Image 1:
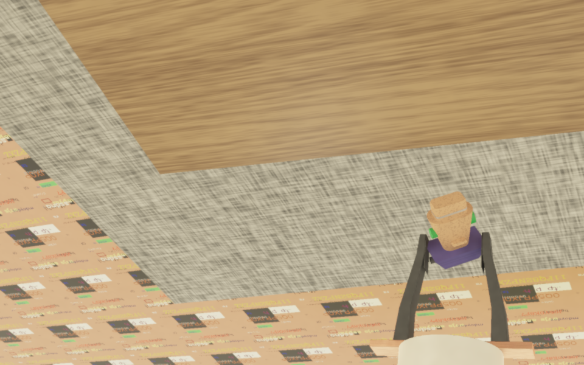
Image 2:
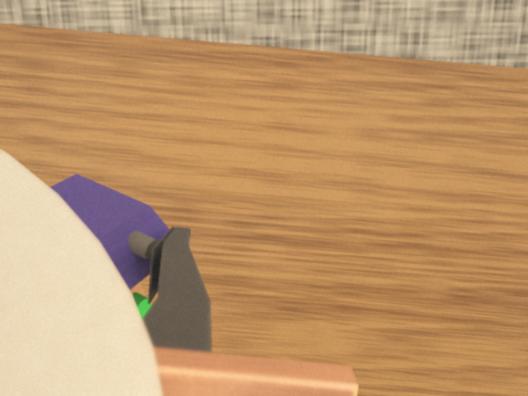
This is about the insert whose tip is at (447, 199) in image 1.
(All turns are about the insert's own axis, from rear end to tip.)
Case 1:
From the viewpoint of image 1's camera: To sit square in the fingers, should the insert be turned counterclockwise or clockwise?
clockwise
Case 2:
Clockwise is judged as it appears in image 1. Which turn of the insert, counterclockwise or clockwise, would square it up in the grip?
clockwise
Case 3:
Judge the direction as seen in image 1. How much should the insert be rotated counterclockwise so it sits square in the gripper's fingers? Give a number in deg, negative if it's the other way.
-27
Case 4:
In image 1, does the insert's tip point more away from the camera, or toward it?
toward
